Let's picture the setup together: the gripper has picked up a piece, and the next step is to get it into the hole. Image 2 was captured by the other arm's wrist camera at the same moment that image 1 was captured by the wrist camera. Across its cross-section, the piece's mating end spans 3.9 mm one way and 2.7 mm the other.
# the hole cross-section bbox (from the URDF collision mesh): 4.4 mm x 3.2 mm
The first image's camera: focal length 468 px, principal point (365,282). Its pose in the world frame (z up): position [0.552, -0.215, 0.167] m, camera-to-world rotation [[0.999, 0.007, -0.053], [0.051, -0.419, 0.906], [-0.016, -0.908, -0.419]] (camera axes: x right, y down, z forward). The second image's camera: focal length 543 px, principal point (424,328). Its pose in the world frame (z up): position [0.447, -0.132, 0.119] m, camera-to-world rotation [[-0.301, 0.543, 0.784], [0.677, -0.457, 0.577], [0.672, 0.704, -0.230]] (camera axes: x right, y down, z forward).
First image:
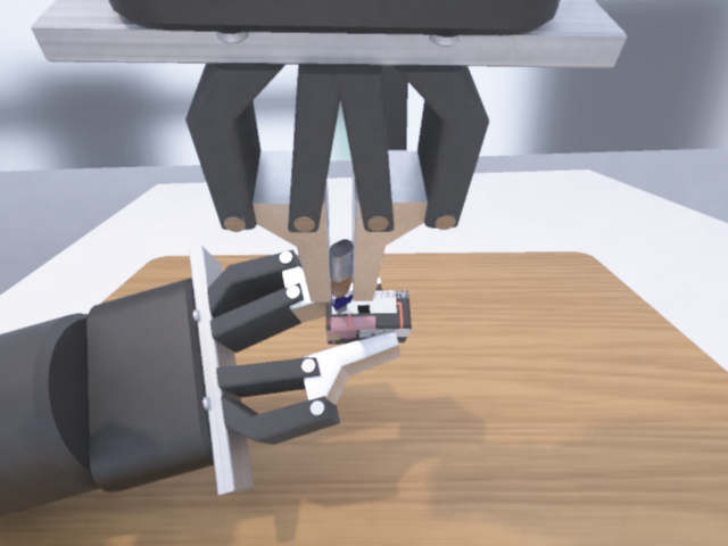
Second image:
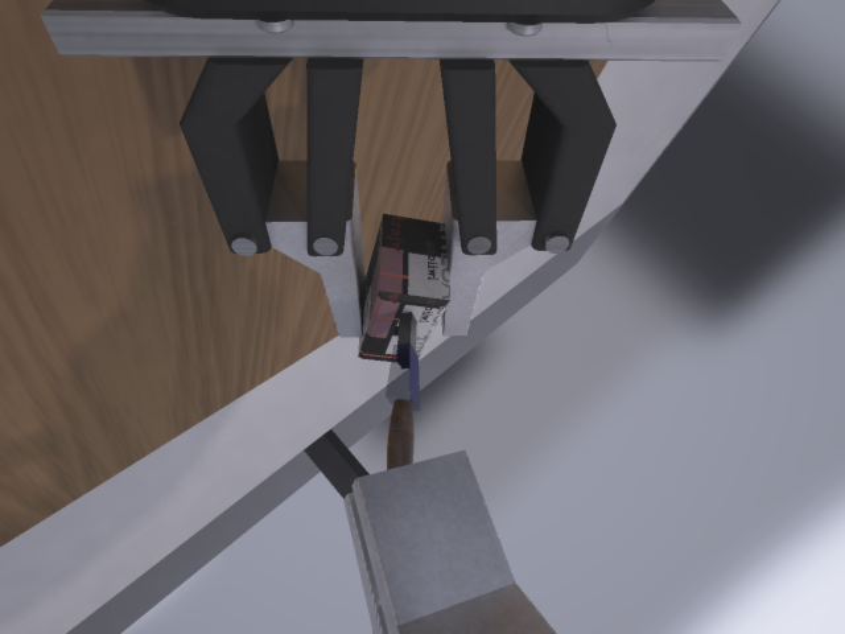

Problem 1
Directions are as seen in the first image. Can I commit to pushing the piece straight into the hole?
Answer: Not yet. Tilt the piece's tail end 2° away from the camera, pivoting on its tip. Turn it 28° clockwise, as seen from its tail end. Move the piece 8.2 mm right and 1.0 mm away from the camera. Then push it straight in.
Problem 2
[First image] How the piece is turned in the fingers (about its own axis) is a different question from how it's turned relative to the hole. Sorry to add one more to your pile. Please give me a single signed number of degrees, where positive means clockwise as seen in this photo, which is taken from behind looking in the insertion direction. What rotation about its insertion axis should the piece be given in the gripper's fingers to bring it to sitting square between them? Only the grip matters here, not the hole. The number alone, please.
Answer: 28
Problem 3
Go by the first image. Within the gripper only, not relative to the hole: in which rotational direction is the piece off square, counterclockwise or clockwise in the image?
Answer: Counterclockwise
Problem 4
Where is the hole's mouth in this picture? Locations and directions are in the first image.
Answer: (363,309)
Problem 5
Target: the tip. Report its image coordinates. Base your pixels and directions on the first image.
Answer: (340,309)
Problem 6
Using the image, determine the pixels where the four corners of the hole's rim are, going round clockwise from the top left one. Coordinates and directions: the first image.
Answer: (357,305), (369,304), (370,313), (357,313)
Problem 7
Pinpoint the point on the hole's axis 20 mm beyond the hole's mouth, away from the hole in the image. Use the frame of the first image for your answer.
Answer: (366,289)
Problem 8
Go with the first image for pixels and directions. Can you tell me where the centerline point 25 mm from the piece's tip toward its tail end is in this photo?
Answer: (341,286)
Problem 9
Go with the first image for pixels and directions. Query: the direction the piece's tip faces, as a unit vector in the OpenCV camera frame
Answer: [-0.05, 0.34, 0.94]
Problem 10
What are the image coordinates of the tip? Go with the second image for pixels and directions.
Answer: (408,316)
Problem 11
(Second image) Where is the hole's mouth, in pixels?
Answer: (401,331)
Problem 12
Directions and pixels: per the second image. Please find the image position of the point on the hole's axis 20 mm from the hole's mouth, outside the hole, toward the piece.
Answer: (399,417)
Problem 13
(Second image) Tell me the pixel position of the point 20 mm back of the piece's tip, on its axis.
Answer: (403,407)
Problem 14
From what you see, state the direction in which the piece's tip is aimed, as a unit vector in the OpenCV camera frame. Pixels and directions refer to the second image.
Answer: [0.04, -0.87, 0.49]
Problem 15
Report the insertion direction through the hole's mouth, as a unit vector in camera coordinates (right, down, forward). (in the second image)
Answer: [0.00, -0.87, 0.48]
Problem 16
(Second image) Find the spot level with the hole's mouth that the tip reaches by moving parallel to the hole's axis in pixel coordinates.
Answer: (408,312)
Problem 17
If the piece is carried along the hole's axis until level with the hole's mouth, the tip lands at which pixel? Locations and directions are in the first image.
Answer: (340,310)
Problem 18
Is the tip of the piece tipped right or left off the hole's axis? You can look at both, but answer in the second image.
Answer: Right
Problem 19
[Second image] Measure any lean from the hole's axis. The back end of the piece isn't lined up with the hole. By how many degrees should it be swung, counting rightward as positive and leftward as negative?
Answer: +2°
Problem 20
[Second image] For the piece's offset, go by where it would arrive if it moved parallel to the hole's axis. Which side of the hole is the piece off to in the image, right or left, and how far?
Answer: Right, 1.4 mm
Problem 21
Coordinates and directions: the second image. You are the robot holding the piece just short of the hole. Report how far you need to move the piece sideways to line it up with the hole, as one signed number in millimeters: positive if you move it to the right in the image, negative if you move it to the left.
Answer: -1.4 mm
